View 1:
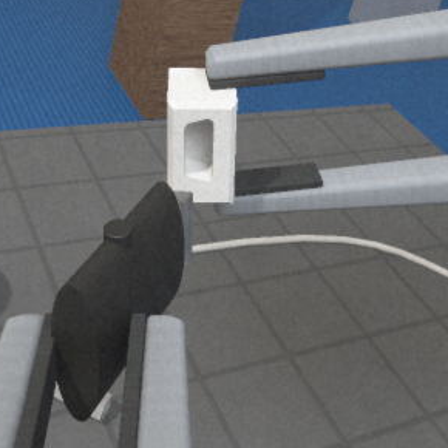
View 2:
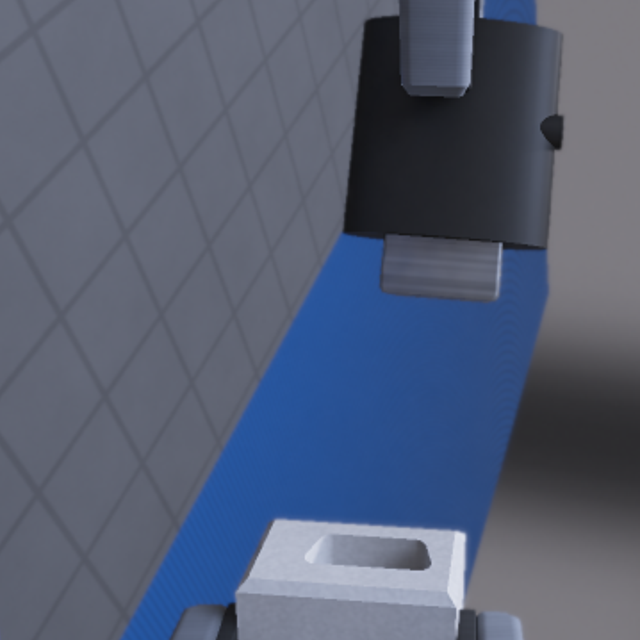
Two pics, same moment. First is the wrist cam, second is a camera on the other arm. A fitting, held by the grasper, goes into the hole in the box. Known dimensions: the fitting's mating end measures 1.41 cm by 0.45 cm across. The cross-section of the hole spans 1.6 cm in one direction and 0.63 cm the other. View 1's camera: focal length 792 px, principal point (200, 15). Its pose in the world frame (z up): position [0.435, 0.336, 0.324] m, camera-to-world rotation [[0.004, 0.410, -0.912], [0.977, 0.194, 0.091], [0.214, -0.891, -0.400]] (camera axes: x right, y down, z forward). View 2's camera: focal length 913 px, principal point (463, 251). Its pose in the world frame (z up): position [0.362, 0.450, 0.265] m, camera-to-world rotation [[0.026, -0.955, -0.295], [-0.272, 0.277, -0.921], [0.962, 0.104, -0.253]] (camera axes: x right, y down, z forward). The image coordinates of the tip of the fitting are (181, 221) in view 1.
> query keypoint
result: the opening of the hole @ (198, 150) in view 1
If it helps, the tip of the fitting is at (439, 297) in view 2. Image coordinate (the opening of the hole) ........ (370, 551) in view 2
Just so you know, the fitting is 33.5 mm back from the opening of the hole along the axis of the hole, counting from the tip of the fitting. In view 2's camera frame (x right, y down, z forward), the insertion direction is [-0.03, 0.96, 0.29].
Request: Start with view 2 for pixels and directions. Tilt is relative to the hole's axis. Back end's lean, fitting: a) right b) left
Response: a

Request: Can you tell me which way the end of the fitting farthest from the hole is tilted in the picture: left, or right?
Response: Right

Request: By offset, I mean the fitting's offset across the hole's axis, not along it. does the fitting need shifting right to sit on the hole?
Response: no

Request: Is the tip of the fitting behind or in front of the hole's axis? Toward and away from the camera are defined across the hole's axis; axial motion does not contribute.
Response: Behind

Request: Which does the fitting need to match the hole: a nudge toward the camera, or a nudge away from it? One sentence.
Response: It needs a nudge toward the camera.

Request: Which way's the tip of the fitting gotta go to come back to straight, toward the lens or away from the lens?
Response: Away

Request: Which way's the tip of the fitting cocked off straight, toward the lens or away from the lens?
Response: Toward
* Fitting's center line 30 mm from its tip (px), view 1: (88, 338)
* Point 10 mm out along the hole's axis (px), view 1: (198, 178)
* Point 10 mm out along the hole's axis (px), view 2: (370, 482)
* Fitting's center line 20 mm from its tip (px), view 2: (453, 134)
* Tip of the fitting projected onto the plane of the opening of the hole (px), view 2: (434, 540)
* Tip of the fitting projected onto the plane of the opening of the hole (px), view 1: (184, 119)

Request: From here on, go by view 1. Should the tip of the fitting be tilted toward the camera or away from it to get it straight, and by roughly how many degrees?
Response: Toward the camera, 2°

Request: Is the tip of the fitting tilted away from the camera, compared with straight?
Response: Yes
